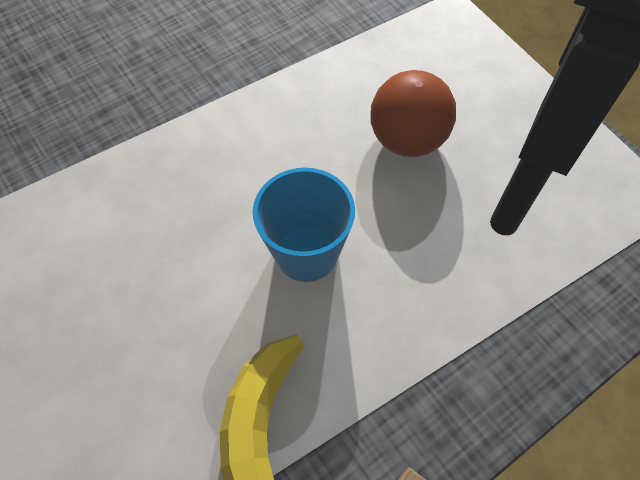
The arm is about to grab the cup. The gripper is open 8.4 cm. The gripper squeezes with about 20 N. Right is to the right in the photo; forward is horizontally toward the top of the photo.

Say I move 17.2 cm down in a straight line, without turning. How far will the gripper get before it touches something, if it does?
All the way
